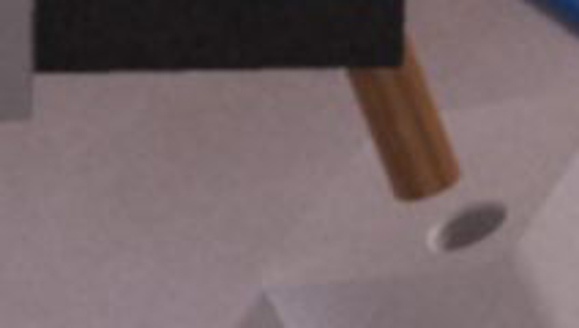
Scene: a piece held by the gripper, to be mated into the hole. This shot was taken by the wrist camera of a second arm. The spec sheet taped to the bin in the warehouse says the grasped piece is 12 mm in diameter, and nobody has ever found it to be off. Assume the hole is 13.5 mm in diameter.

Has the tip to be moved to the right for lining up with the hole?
yes
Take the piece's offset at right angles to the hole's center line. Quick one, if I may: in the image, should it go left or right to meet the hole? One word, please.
right
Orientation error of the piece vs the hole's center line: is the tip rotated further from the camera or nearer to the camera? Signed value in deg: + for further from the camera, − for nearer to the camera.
-3
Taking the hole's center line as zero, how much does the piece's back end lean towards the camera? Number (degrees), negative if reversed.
-3
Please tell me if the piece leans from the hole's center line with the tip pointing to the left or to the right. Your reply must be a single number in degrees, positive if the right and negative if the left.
-5
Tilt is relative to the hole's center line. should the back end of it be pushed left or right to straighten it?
left
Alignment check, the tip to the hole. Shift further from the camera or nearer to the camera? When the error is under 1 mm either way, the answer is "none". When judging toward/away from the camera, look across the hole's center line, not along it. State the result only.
further
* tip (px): (427, 184)
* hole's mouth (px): (466, 225)
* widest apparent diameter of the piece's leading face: 71 px
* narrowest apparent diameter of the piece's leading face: 26 px
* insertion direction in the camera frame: [0.45, 0.86, 0.25]
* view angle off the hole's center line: 65°
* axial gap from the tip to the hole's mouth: 12 mm
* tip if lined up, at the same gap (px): (438, 169)
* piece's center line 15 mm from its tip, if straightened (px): (391, 110)
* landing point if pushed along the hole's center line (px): (456, 241)
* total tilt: 6°
